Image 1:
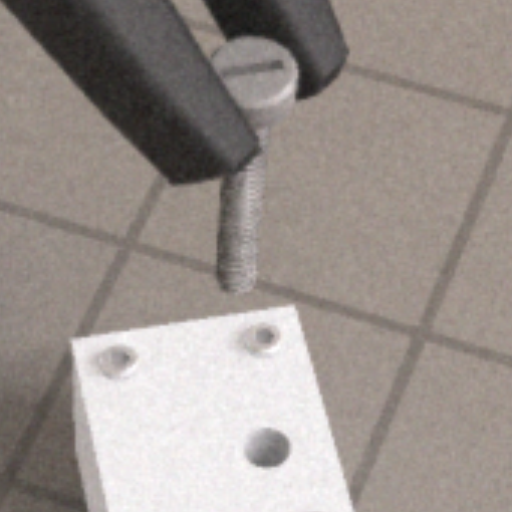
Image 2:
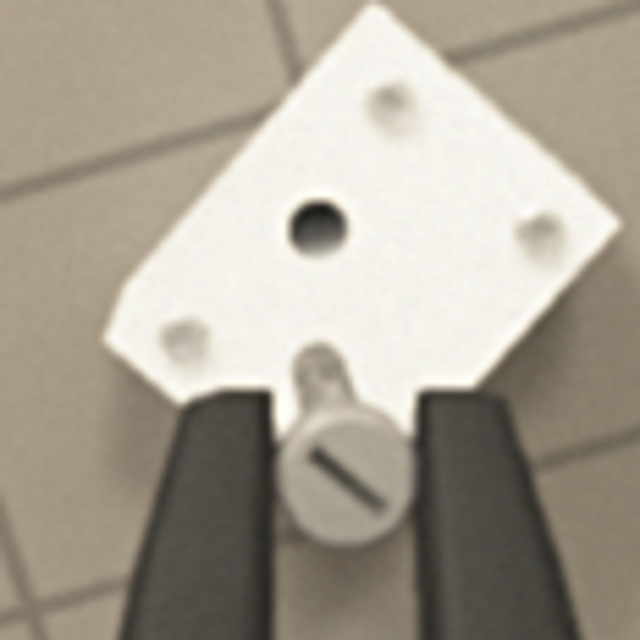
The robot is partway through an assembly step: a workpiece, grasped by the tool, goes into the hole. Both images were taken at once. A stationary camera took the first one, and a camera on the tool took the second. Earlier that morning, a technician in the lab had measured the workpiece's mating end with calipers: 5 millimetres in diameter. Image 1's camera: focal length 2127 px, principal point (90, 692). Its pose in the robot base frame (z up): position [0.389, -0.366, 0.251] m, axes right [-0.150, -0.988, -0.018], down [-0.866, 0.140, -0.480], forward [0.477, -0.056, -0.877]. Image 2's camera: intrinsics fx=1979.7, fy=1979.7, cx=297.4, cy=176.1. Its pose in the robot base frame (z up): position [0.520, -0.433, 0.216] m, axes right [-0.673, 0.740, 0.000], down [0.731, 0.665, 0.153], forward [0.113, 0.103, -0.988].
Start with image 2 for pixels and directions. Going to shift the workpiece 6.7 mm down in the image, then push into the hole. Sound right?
No. That move goes the wrong way. Swing the workpiece's back end 2 deg left and 2 deg down in the image, pivoting on its tip. Shift the workpiece 6.7 mm up in the image. Then slide it straight in.
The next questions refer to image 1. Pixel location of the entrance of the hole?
(266, 447)
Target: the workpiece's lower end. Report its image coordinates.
(235, 279)
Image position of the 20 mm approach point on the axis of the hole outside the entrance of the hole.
(275, 351)
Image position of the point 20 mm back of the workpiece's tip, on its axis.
(244, 169)
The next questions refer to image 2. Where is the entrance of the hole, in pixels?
(318, 230)
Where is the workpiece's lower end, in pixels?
(318, 368)
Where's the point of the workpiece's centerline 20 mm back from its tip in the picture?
(333, 424)
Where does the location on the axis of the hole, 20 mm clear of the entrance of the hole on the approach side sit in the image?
(320, 271)
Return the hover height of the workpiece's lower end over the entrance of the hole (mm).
28.2
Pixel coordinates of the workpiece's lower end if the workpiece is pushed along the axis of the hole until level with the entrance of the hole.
(315, 296)
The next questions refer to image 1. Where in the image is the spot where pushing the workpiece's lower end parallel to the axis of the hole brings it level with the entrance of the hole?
(226, 420)
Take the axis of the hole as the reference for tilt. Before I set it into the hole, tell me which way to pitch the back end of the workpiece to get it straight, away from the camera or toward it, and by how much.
Away from the camera by 3°
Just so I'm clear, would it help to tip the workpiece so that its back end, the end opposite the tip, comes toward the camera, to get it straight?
No
